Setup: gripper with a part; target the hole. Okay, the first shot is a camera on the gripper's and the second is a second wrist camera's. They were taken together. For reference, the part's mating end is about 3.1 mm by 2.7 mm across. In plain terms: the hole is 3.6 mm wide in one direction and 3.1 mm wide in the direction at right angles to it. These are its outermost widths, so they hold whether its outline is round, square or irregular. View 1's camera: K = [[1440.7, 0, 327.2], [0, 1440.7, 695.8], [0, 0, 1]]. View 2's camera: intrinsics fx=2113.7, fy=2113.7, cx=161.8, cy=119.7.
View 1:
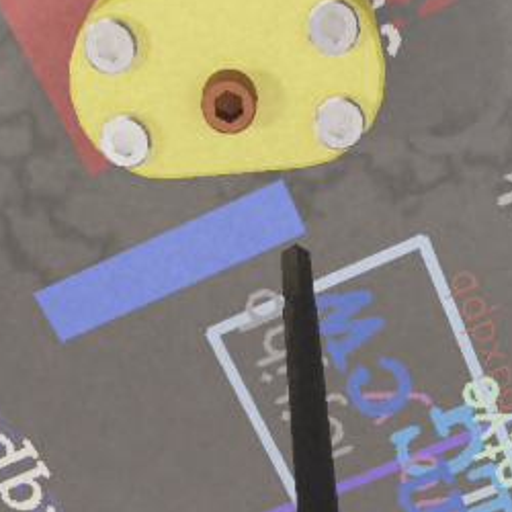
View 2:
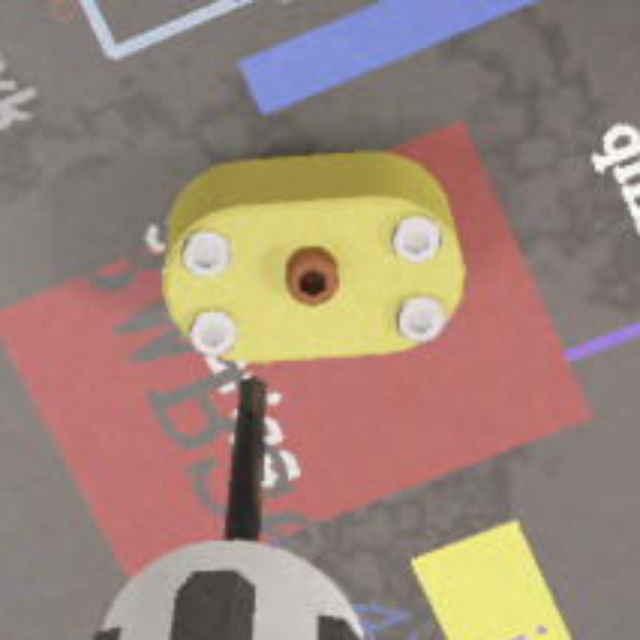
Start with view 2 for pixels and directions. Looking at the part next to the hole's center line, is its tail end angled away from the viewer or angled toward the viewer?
toward
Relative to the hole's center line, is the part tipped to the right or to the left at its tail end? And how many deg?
left, 2 deg
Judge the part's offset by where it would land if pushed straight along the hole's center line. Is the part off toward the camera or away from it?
toward
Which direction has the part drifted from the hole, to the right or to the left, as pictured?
It has drifted to the left.
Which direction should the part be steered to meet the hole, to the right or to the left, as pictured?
It should be steered to the right.
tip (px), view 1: (295, 258)
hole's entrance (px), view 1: (228, 106)
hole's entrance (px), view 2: (312, 283)
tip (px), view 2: (253, 388)
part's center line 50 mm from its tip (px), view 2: (235, 625)
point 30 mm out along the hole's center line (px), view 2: (322, 404)
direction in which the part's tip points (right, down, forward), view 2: [0.07, -0.24, 0.97]
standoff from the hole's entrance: 0.035 m
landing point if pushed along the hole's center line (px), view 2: (251, 248)
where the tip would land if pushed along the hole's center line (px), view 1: (293, 146)
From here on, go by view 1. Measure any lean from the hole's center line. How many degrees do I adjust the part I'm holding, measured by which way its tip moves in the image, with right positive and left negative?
2°
